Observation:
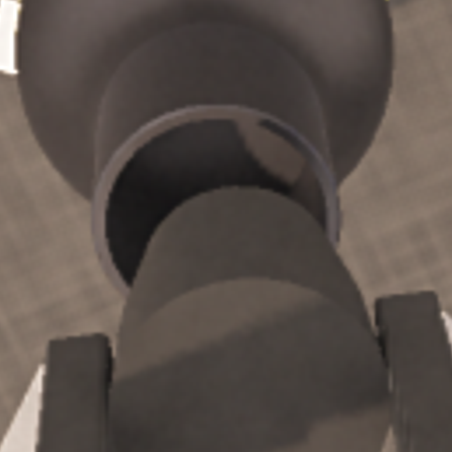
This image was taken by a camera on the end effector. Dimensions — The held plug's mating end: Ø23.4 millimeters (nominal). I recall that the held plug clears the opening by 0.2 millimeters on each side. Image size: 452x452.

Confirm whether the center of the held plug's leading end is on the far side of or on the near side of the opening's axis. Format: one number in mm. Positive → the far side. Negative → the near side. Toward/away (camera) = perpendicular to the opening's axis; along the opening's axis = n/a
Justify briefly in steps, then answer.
Leading end at x=239, y=277, opening at x=216, y=224
Gap along the axis ≈ 16.4 mm
Pushed straight in, it lands at x=233, y=215
Its miss has a component of 7.9 px to the near side
Scale that way ≈ 8.74 px/mm
Offset = 7.9 / 8.74 = 0.9 mm
=> -0.9
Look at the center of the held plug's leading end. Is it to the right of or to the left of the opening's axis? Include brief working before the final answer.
Leading end at x=239, y=277, opening at x=216, y=224
Gap along the axis ≈ 16.4 mm
Pushed straight in, it lands at x=233, y=215
Its miss has a component of 17.7 px right
Scale that way ≈ 9.41 px/mm
Offset = 17.7 / 9.41 = 1.9 mm
=> right
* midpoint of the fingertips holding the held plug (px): x=247, y=360
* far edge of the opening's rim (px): x=224, y=325
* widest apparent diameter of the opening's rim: 223 px
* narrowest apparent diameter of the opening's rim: 206 px
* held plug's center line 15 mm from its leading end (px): x=244, y=341
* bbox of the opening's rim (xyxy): [105, 119, 327, 325]
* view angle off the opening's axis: 22 degrees
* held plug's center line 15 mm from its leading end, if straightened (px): x=245, y=341
